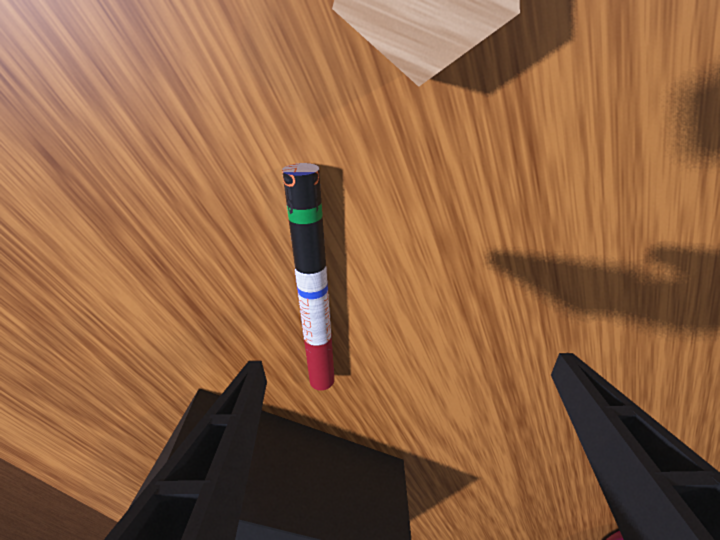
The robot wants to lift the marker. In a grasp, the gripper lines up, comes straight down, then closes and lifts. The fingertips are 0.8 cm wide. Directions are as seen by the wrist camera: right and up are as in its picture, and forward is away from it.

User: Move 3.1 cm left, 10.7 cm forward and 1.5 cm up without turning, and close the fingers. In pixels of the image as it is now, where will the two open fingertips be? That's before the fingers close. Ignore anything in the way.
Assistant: (259, 291) and (395, 287)

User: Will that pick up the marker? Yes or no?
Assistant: Yes

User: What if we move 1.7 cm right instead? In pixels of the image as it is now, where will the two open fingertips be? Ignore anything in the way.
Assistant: (328, 371) and (619, 364)

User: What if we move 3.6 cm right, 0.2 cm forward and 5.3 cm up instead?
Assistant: (402, 169) and (688, 159)

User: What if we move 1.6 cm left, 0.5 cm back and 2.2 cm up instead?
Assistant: (195, 286) and (502, 277)

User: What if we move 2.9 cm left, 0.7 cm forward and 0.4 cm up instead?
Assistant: (165, 351) and (434, 344)

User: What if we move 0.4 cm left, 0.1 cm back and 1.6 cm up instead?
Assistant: (246, 312) and (538, 304)

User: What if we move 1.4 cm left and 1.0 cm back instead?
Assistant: (191, 383) and (516, 375)
